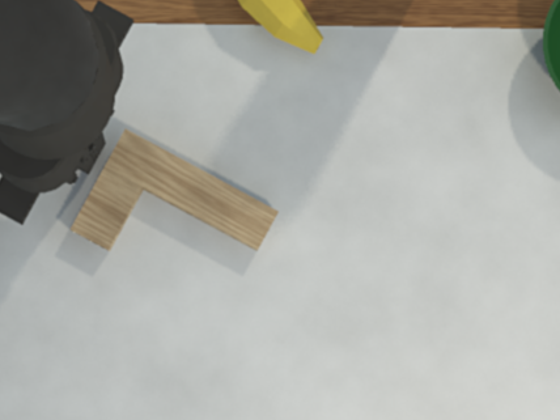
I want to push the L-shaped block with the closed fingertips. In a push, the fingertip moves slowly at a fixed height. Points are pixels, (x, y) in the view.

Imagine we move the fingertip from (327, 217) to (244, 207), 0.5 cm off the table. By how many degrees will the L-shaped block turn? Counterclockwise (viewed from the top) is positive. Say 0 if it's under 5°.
0
